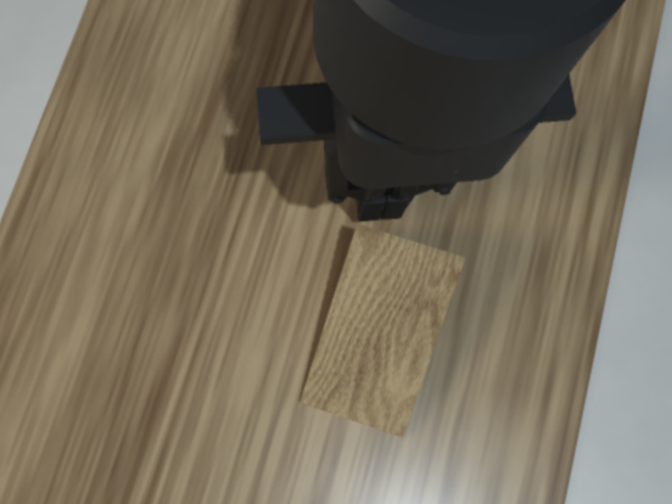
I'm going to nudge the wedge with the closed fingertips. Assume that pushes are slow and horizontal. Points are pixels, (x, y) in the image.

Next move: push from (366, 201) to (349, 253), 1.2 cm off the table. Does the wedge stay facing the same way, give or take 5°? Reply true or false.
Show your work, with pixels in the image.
In the image, it goes mostly down.
The center of mass is at (385, 310).
The push's line passes left of the center of mass.
Pushing down, left of the center of mass, turns it counterclockwise.
Answer: false
